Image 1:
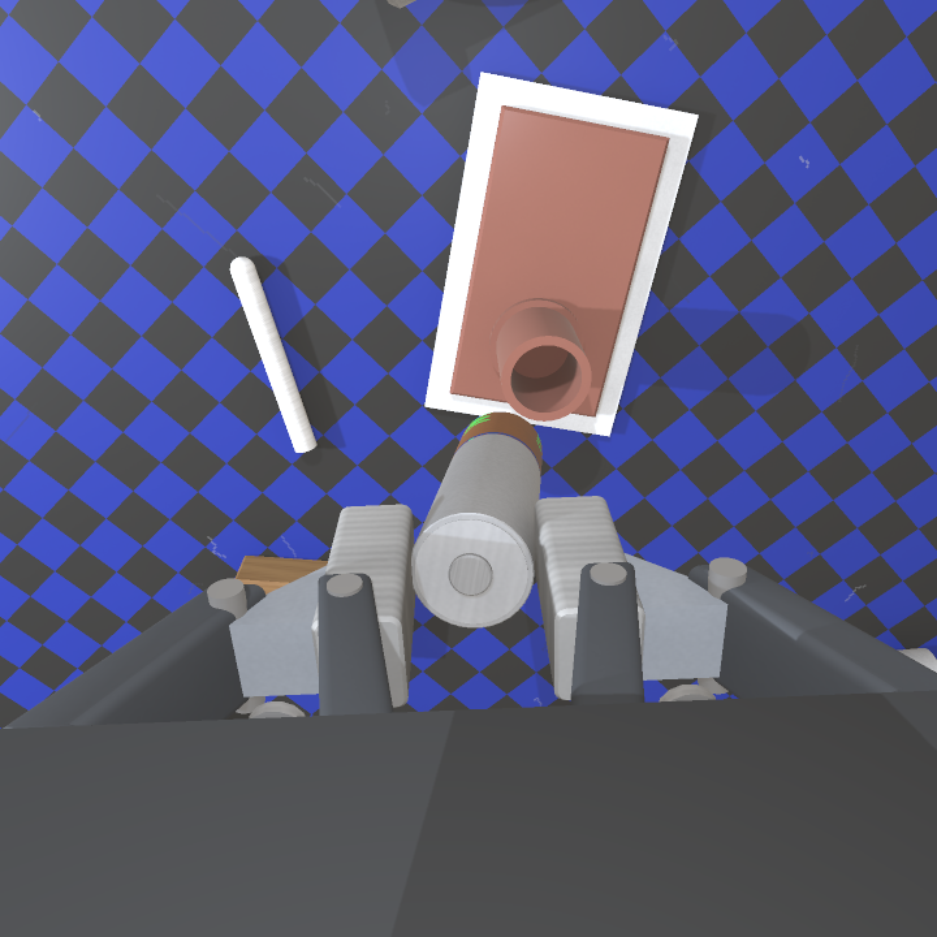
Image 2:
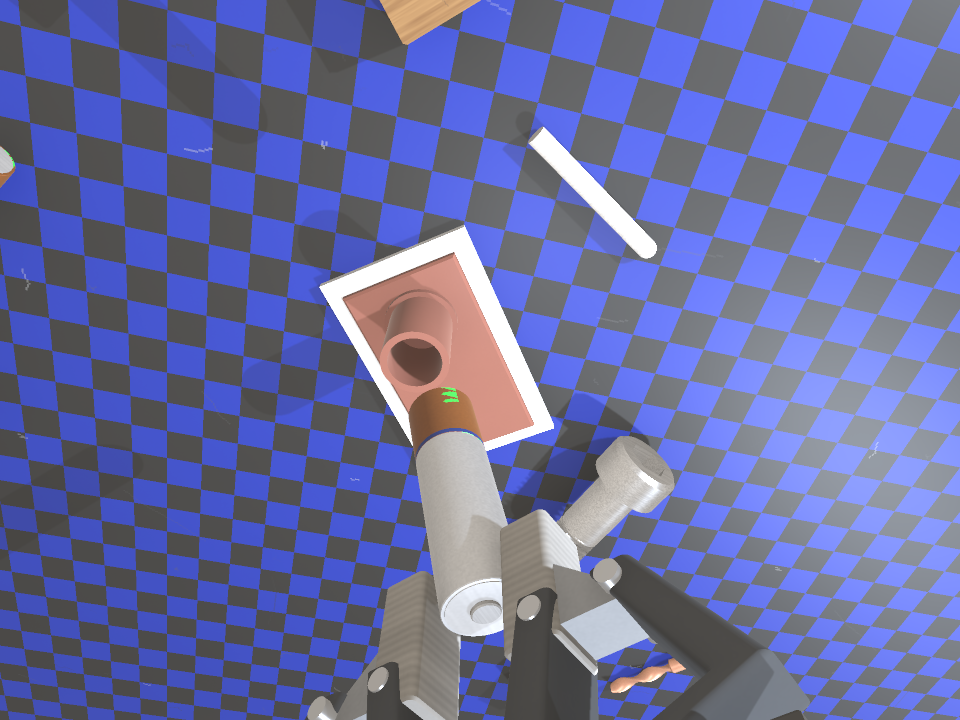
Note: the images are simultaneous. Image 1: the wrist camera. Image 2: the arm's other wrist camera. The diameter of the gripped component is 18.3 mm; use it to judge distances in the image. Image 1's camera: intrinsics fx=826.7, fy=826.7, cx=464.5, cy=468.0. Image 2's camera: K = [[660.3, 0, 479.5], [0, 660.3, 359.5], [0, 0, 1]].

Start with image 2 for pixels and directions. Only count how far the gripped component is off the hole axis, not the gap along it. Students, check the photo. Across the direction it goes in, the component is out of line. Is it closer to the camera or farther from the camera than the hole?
Closer
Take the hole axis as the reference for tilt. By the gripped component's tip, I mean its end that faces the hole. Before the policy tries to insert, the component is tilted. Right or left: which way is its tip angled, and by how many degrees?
Left, 11 degrees
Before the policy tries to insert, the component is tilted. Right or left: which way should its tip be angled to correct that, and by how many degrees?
Right, 11 degrees
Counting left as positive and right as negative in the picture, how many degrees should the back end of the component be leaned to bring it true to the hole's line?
11°
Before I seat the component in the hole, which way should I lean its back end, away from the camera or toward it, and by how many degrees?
Toward the camera, by 2 degrees.
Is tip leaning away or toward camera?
toward
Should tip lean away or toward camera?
away
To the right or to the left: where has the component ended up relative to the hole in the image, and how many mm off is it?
To the right, 10 mm
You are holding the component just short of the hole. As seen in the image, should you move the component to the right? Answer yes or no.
No
